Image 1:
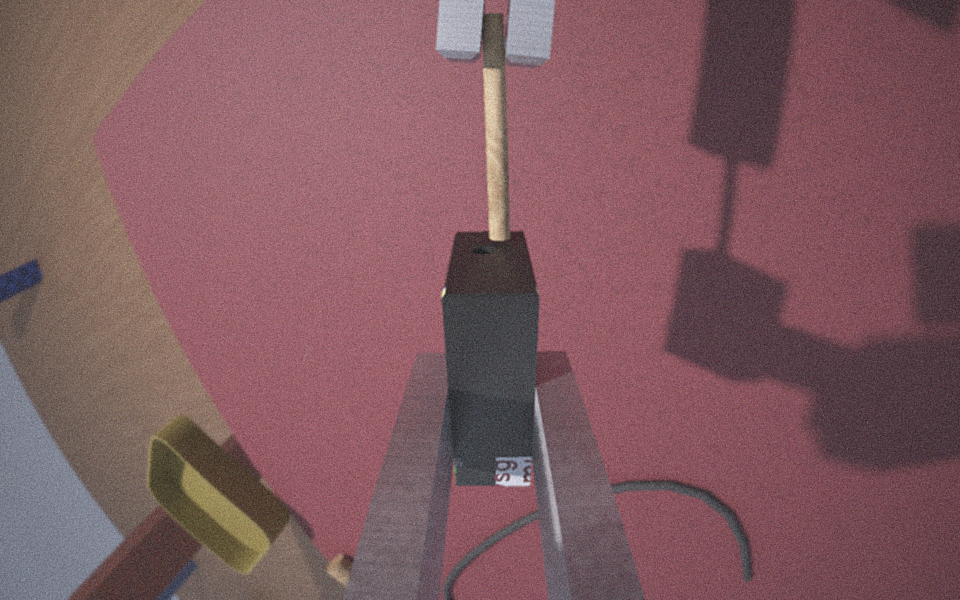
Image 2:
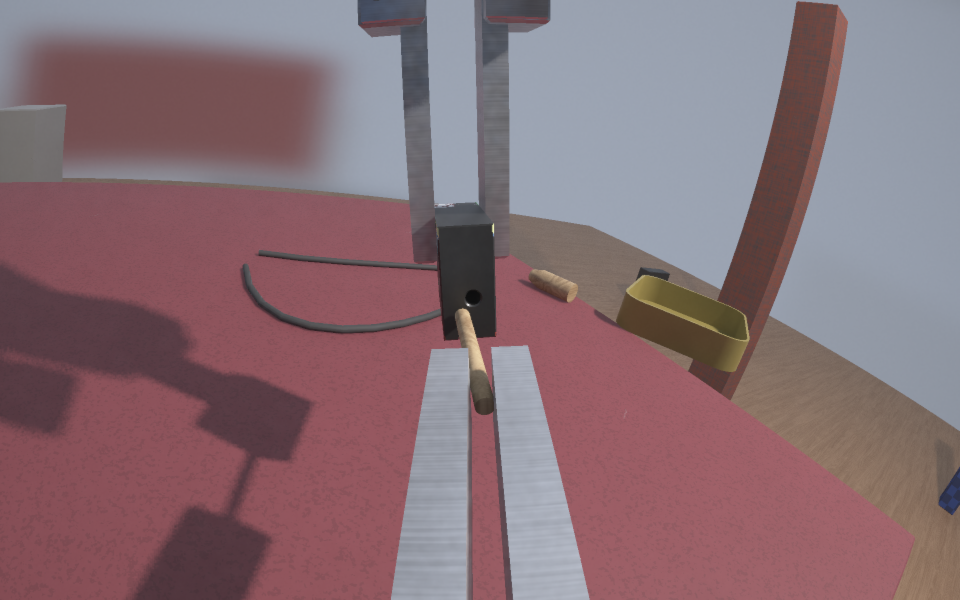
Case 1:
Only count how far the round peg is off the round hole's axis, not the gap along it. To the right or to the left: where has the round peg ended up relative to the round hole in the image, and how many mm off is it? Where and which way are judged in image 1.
To the right, 3 mm

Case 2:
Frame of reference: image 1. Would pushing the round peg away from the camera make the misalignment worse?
Yes

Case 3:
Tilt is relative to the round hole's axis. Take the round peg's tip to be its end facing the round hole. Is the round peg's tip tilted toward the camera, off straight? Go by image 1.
Yes.

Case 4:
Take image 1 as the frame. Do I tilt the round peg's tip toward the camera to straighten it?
No.

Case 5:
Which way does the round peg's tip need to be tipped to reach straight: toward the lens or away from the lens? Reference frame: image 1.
Away from the lens, by 2°.
